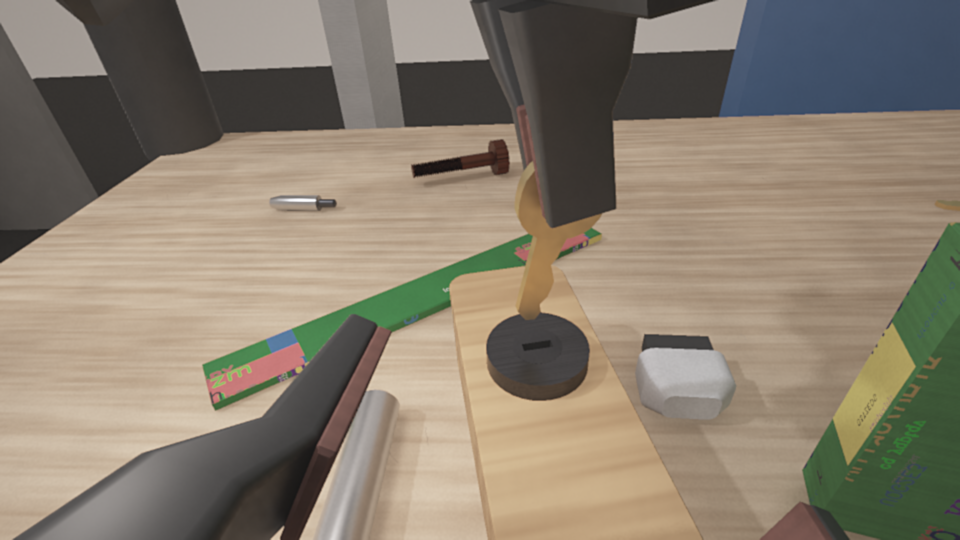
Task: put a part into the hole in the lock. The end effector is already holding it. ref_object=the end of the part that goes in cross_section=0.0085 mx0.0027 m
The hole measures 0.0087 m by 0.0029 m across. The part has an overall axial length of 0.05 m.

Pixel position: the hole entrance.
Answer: (537, 345)
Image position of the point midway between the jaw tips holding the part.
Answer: (570, 202)
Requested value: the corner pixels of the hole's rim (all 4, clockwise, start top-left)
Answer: (521, 344), (550, 340), (553, 346), (523, 351)
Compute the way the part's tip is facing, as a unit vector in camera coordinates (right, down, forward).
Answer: [-0.15, 0.79, 0.60]
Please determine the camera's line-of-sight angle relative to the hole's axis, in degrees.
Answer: 46°
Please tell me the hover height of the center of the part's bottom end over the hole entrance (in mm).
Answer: 9.6 mm
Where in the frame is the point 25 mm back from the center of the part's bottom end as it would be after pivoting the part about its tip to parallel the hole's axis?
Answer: (529, 241)
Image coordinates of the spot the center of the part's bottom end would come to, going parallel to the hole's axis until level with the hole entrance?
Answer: (528, 341)
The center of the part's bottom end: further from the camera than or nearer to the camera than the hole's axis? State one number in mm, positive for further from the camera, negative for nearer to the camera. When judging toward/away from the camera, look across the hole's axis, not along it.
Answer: 1.7
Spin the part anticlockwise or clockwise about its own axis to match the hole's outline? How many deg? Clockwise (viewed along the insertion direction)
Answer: clockwise, 2°
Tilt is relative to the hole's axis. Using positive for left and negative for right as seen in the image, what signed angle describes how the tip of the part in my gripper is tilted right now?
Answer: 11°
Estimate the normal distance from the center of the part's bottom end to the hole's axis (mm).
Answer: 3.1 mm
